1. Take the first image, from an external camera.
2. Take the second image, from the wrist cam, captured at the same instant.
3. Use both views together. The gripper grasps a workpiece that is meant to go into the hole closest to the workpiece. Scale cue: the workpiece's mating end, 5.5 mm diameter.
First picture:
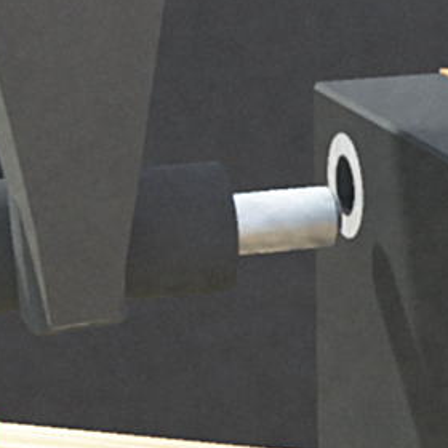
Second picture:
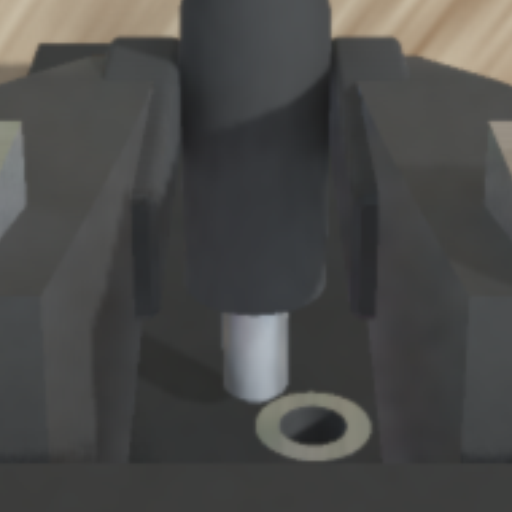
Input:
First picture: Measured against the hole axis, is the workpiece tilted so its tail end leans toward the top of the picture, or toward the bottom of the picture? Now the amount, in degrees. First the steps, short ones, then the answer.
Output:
Leading end at [335, 215]
10 mm back along its center line: [231, 225]
If it were straight, that would be at [231, 225]
The difference has a component of 0.0 px toward the top of the picture
At about 11.0 px/mm, that's 0.0 / 11.0 = 0.0 mm
Its tail end leans asin(0.0 / 10) = 0° that way
Answer: 0 deg

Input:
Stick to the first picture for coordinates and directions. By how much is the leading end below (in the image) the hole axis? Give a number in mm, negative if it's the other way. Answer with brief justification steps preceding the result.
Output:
Leading end at [335, 215], hole at [345, 185]
Gap along the axis ≈ 2.7 mm
Pushed straight in, it lands at [363, 213]
Its miss has a component of 29.1 px toward the bottom of the picture
Scale that way ≈ 10.69 px/mm
Offset = 29.1 / 10.69 = 2.7 mm
Answer: +2.7

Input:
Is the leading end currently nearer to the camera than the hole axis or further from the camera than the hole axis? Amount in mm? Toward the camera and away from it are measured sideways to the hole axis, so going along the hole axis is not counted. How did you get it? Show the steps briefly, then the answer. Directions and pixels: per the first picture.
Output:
The first picture: leading end at [335, 215], hole at [345, 185]
The second picture: leading end at [255, 390], hole at [313, 425]
Let g be the gap along the axis, d the offset away from the first picture's camera, and s the offset downward in the first picture
s ≈ 2.7 mm
In the first picture it looks 1.1 mm out along the axis: 0.95 g + 0.31 d = 1.1
In the second picture it looks -5.1 mm across the axis (right is positive): 0.96 d - 0.3 s = -5.1
Solving: g = 2.6 mm, d = -4.5 mm
Answer: nearer, 4.5 mm

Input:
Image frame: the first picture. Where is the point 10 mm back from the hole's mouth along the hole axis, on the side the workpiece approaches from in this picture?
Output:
[243, 194]

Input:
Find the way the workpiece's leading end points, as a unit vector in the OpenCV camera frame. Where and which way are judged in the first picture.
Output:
[0.96, -0.07, 0.27]

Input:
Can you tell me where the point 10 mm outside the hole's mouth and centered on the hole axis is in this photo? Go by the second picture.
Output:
[314, 326]

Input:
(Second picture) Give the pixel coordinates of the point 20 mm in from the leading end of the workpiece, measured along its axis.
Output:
[255, 182]

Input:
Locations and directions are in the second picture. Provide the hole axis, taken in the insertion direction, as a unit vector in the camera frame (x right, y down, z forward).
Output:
[0.00, 0.91, 0.41]

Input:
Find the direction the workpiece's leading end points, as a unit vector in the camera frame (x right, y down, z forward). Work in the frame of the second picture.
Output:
[0.00, 0.91, 0.41]

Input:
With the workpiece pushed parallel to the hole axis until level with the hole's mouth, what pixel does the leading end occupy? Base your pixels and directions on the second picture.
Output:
[255, 415]
